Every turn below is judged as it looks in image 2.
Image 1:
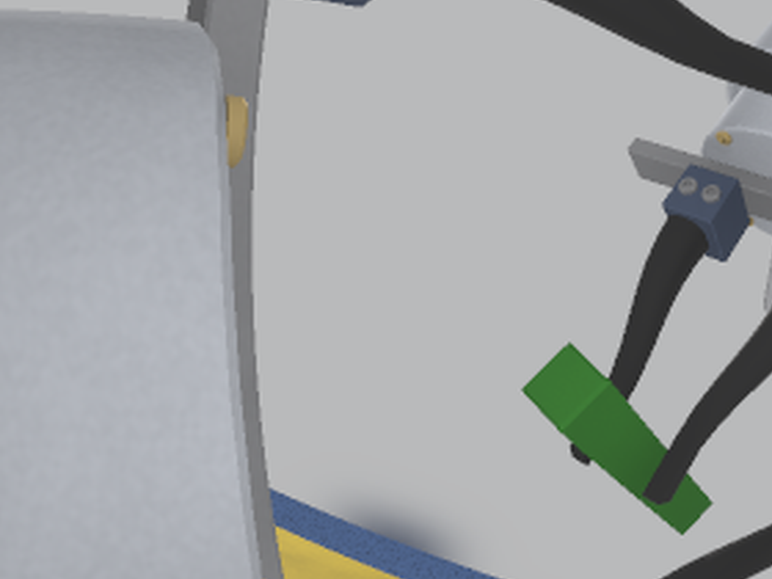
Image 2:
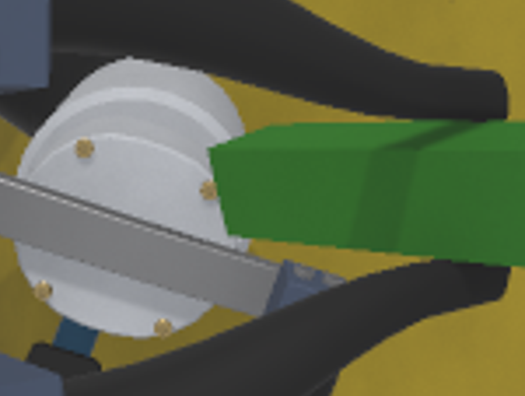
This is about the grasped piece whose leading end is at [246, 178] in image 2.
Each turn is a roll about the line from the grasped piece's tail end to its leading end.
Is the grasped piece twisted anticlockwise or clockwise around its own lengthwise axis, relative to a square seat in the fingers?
Anticlockwise
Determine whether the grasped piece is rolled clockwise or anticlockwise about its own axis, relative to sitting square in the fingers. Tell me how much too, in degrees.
15.3 degrees anticlockwise
